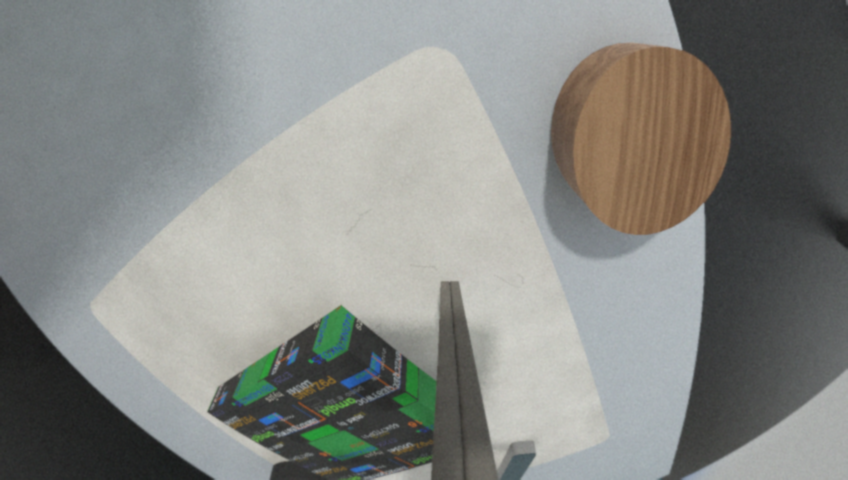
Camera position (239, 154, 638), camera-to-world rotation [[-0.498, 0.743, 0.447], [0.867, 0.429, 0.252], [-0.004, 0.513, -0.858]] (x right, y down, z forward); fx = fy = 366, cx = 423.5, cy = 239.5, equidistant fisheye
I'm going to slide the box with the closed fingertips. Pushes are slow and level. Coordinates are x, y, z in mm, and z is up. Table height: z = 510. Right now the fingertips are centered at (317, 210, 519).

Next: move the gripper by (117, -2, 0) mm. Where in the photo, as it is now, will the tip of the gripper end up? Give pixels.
(343, 415)

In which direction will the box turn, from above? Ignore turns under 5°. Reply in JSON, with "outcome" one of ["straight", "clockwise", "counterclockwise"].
{"outcome": "straight"}

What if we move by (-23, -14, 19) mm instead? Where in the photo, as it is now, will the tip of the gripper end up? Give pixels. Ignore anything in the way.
(451, 265)

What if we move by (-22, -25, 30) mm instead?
(421, 272)

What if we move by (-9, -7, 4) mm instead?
(446, 275)
